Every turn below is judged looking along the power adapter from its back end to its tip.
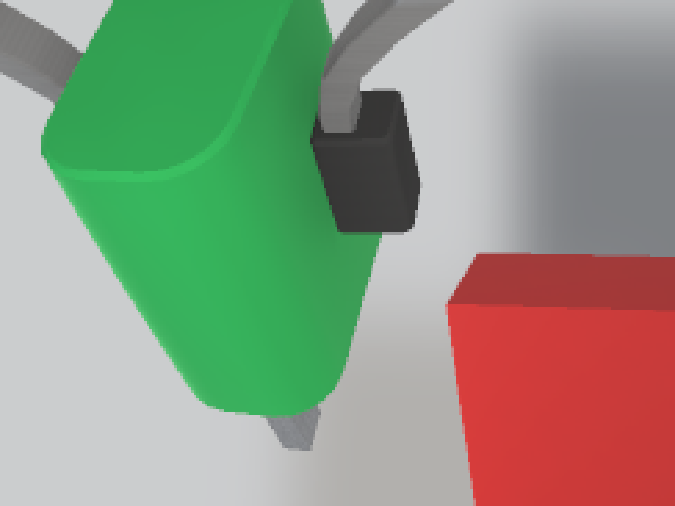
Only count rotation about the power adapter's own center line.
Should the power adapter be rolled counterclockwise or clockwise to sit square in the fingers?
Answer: counterclockwise
